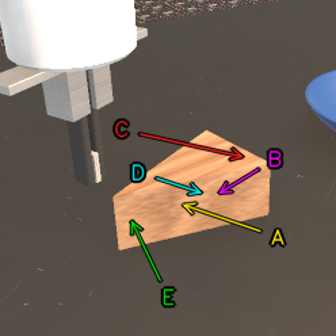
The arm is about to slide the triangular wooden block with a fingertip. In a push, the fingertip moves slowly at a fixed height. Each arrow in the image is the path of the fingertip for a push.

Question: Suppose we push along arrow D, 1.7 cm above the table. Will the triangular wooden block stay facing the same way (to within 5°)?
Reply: Yes.
